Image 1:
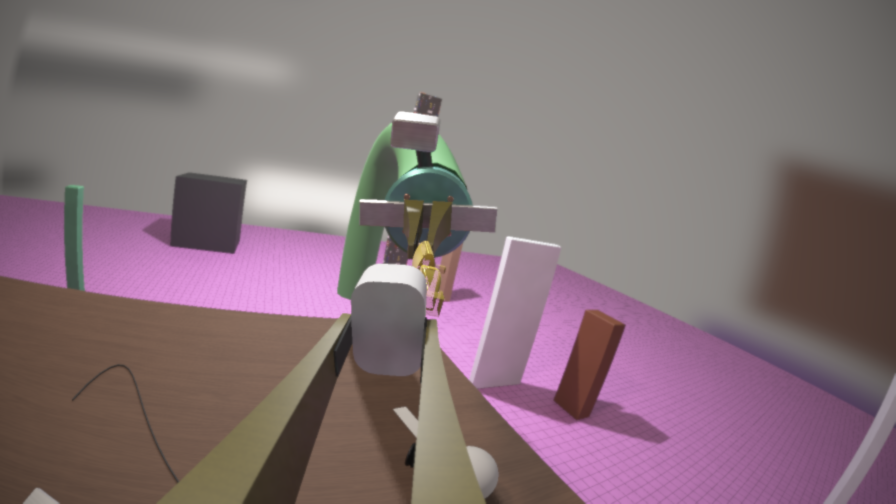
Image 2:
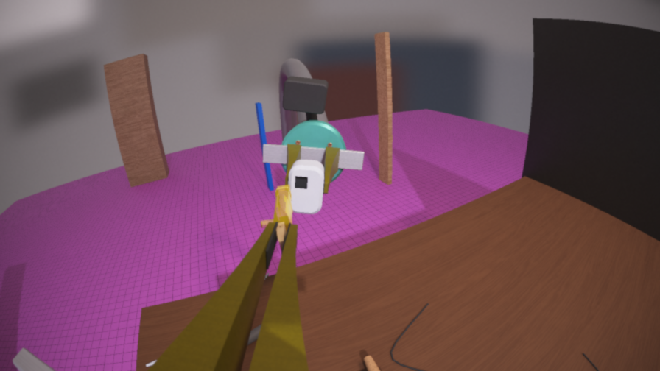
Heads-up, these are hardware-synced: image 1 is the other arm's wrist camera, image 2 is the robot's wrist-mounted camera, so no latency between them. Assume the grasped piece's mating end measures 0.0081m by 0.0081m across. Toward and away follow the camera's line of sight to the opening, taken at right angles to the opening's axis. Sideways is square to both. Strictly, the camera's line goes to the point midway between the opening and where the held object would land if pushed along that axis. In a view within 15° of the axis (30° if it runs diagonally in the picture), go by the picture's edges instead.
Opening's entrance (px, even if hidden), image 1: (402, 292)
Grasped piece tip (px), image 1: (431, 306)
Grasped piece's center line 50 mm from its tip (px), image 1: (421, 262)
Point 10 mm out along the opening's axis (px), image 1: (405, 282)
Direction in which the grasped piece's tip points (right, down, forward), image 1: [0.13, 0.30, -0.94]
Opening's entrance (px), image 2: (301, 182)
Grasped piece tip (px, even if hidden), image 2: (284, 190)
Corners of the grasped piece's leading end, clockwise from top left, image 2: (277, 186), (289, 184), (291, 195), (280, 197)
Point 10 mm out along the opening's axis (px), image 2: (299, 187)
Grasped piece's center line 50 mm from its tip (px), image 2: (283, 224)
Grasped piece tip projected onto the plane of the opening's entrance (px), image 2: (285, 189)
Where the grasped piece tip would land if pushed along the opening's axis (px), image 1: (431, 309)
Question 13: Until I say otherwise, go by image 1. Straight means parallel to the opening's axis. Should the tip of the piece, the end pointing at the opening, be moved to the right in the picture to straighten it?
No
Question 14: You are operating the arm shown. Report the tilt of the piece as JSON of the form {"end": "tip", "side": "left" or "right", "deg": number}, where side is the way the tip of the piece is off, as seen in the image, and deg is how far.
{"end": "tip", "side": "right", "deg": 7}
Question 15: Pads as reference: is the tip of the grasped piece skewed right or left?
Right
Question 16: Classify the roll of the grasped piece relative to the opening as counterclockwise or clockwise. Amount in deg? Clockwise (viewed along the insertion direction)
Counterclockwise, 12°
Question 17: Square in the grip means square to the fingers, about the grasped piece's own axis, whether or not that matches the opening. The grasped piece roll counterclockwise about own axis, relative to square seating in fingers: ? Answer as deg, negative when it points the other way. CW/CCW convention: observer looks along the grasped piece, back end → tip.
12
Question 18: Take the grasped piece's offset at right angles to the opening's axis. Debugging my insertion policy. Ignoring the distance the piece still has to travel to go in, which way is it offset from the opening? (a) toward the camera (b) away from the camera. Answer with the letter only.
b
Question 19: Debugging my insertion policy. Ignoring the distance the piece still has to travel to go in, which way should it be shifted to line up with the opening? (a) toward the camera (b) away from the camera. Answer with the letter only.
a
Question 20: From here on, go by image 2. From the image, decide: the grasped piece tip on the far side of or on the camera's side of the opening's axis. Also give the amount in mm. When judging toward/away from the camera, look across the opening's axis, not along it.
Far side, 8.7 mm
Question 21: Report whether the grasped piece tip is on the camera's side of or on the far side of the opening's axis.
Far side
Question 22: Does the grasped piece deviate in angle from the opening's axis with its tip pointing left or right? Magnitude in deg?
Left, 7°
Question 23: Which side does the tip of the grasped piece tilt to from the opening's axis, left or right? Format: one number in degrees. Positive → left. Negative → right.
7
